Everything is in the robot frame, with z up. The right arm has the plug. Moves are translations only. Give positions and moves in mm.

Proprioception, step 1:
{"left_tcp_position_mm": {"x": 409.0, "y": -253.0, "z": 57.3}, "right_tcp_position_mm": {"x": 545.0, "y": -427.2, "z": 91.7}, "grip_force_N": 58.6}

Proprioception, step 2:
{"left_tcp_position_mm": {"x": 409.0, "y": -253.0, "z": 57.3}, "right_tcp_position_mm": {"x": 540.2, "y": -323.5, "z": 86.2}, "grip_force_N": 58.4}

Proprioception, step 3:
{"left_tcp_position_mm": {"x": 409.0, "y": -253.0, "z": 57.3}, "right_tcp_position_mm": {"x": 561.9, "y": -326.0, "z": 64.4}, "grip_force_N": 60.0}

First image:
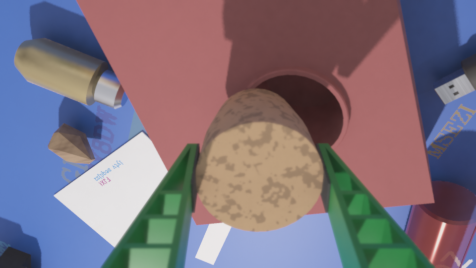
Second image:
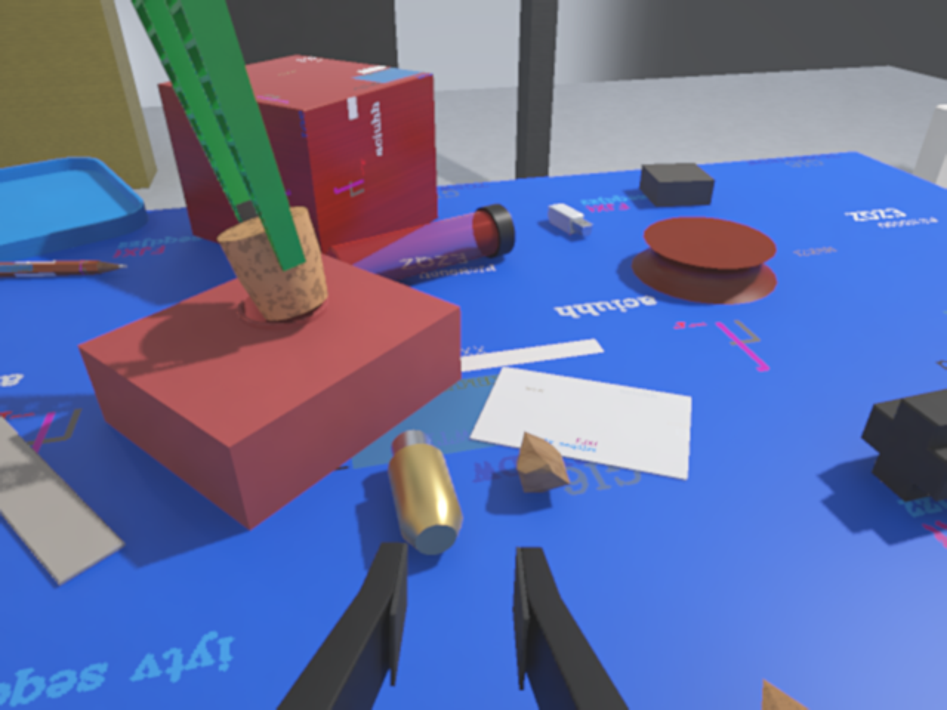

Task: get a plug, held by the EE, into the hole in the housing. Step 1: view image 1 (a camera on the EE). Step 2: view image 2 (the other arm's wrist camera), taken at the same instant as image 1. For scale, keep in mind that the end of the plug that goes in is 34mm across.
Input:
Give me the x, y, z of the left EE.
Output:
{"x": 409.0, "y": -253.0, "z": 57.3}
